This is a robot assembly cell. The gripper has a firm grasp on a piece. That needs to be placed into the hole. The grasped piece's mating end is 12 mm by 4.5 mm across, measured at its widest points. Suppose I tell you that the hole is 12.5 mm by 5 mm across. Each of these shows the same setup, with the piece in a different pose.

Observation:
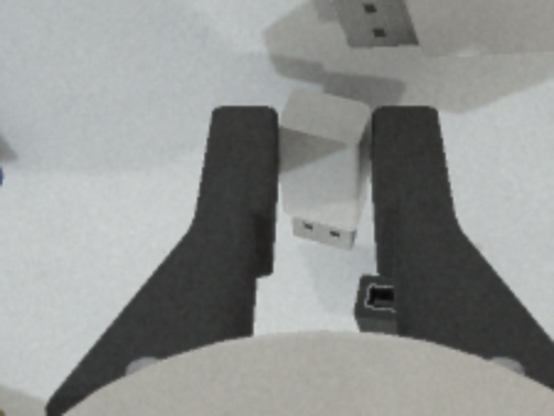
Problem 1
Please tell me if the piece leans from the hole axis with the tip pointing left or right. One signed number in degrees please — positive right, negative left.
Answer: -9.5
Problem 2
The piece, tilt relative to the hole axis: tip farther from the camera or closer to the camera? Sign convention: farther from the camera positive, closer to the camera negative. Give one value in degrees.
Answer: 4.7
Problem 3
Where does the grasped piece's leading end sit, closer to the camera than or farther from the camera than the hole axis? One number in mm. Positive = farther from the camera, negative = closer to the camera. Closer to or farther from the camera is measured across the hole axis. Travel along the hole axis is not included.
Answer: 5
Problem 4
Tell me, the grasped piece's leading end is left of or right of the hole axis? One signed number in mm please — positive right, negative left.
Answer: -10
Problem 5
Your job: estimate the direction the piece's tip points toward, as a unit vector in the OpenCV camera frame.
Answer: [0.00, 0.57, 0.82]
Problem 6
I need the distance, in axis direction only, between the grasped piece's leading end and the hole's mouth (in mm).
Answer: 26

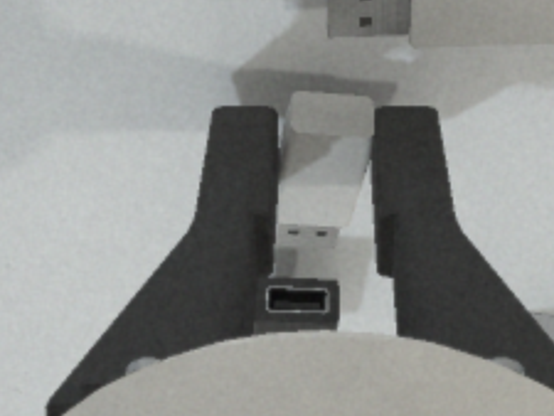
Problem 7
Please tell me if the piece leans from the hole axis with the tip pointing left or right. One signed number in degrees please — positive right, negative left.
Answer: -3.0
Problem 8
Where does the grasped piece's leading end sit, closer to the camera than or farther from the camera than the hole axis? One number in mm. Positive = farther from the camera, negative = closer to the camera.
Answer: 4
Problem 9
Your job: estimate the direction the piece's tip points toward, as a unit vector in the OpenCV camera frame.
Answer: [-0.13, 0.58, 0.80]
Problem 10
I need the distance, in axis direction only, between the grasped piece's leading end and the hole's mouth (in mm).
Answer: 19

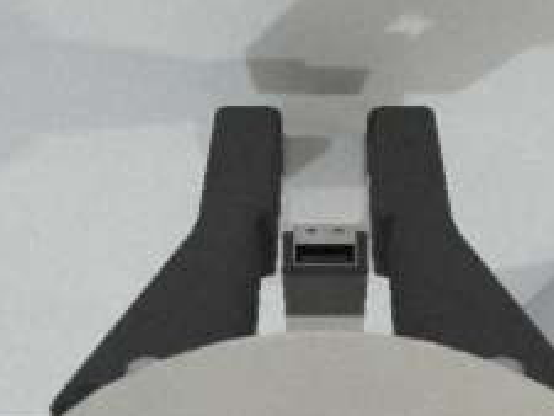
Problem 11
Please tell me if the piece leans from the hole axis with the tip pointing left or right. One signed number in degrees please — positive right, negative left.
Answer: 0.0
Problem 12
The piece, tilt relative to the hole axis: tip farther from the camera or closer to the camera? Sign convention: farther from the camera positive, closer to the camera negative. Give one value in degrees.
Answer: 0.0
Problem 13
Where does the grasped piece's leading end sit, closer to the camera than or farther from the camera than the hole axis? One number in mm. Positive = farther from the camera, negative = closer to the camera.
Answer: 0
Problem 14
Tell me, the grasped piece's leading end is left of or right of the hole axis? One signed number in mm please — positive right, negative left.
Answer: 0
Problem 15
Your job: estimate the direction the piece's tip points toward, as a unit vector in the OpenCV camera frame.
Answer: [0.00, 0.57, 0.82]
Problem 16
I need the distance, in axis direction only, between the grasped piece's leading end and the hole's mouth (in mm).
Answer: 8

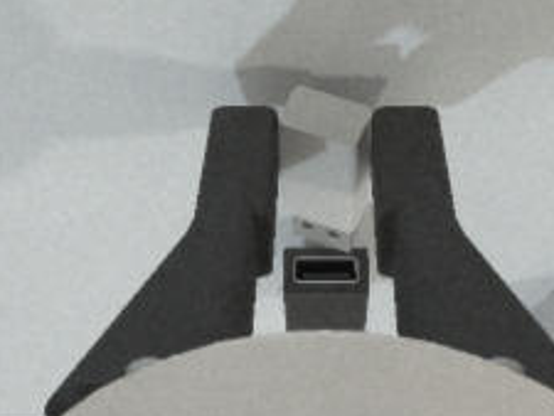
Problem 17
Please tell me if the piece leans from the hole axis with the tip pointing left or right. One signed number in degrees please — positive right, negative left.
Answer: 0.0
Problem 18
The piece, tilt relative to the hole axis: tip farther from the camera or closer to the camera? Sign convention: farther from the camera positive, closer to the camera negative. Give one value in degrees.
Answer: 0.0
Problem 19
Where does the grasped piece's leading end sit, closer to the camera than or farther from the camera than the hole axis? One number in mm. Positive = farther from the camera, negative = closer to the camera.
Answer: 2
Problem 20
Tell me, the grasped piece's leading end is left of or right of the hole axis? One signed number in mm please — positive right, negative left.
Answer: 0
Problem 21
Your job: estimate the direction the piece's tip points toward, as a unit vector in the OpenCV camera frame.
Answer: [0.00, 0.57, 0.82]
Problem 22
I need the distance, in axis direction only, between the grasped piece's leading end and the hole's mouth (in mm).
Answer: 11

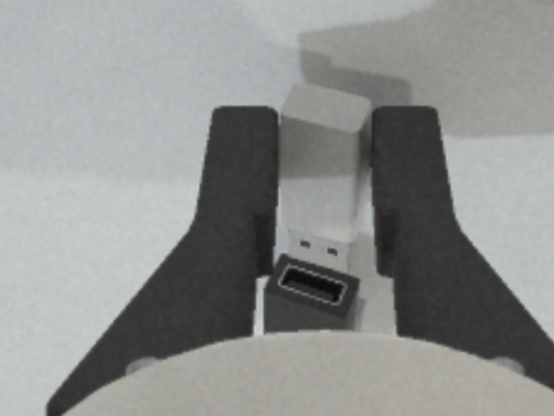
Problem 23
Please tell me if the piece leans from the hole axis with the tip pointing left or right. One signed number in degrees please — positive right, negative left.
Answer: 2.2
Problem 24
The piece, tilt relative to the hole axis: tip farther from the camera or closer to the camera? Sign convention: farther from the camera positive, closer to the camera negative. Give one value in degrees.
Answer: -0.6
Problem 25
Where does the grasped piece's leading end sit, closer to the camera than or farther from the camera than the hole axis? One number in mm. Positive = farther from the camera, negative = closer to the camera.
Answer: -1
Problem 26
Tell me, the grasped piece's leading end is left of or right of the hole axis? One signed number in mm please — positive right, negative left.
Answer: 1
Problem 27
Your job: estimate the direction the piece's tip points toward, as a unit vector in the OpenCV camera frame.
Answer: [-0.02, 0.70, 0.72]
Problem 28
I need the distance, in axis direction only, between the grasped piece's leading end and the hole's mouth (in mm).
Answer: 11

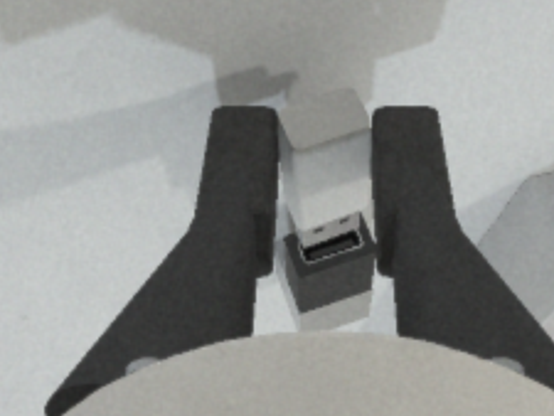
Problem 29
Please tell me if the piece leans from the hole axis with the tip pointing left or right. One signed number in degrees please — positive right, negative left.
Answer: 1.5
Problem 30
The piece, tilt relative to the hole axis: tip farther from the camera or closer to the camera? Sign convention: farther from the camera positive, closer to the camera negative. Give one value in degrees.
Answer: 0.6
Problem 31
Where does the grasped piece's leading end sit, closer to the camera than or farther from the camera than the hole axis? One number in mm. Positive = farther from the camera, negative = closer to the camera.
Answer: -2
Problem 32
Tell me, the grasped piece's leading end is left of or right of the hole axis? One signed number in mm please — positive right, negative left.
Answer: -1
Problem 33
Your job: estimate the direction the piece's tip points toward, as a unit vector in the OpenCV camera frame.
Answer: [0.01, 0.53, 0.85]
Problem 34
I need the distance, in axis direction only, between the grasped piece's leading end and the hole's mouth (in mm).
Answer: 11

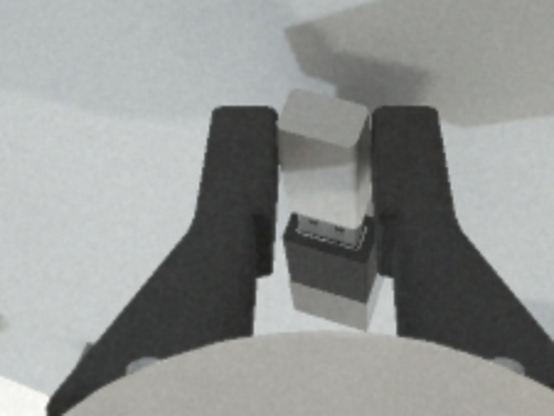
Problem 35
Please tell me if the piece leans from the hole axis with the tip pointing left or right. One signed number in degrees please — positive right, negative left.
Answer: 0.0
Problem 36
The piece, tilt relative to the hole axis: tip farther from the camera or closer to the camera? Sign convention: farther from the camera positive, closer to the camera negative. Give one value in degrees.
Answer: 0.4
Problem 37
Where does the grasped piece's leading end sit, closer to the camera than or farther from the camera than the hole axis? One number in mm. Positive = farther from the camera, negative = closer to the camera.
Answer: 0
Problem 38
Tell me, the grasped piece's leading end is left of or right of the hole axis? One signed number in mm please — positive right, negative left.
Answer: 0
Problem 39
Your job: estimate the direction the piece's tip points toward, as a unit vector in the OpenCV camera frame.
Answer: [0.04, 0.53, 0.84]
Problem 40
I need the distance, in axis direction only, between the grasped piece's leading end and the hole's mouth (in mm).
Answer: 0

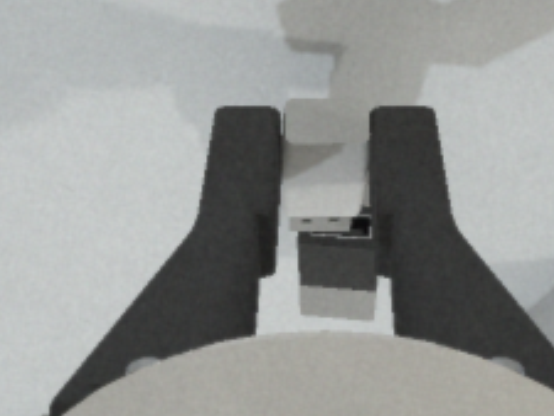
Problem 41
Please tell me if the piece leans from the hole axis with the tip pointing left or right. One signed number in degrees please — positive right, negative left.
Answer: -2.3
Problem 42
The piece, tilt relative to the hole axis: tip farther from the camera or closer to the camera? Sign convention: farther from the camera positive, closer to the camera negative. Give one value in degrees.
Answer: 5.5
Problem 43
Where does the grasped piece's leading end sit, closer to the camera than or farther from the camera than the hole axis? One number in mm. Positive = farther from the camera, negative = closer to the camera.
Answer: -4
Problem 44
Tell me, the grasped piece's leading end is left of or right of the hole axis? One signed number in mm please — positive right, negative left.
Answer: -4
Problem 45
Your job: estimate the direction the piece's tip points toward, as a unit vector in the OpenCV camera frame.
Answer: [-0.04, 0.49, 0.87]
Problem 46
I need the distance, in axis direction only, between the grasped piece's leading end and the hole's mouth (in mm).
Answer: 9
